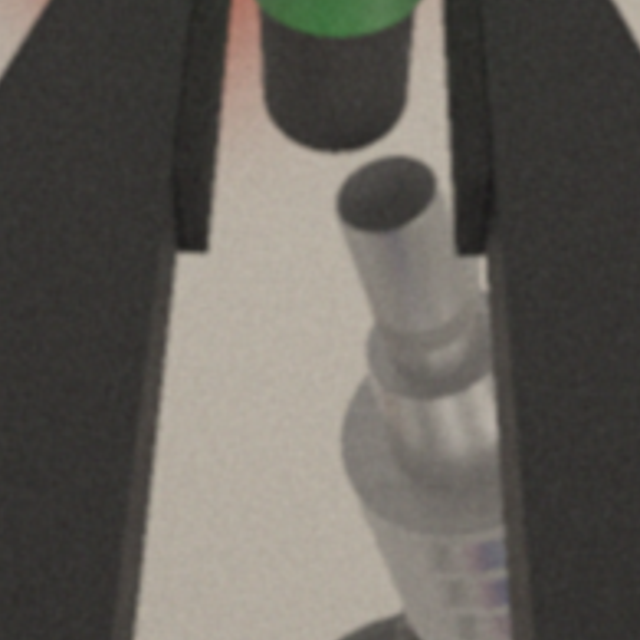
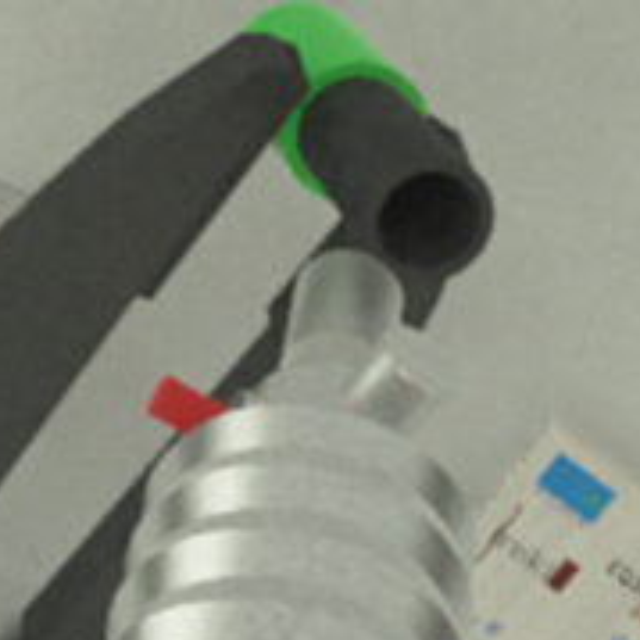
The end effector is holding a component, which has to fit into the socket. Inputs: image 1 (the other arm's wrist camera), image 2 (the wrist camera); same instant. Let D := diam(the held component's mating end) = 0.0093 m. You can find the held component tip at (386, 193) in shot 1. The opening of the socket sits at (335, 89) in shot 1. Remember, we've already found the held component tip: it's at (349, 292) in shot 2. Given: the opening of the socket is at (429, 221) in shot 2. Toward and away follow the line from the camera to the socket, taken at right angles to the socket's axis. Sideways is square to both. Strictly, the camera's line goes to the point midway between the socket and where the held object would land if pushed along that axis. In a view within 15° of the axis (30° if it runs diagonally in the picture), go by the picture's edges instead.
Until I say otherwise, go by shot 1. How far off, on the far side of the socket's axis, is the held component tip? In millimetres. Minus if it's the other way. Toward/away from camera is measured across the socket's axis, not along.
-8
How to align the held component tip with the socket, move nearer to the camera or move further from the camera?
further
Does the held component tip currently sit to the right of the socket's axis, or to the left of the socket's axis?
right
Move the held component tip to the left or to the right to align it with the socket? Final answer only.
left
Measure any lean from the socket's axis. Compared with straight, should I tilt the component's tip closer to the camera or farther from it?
Closer to the camera.
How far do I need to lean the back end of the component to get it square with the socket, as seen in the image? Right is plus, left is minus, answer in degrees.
-16.1°
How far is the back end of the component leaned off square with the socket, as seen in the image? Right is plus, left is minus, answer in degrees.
16.1°
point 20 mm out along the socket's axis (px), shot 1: (333, 197)
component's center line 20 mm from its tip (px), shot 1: (437, 343)
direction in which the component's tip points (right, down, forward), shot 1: [-0.21, -0.77, -0.60]
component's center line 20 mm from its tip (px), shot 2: (327, 436)
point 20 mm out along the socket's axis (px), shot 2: (517, 335)
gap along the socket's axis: 3 mm
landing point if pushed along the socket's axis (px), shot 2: (341, 278)
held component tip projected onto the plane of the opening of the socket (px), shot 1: (387, 178)
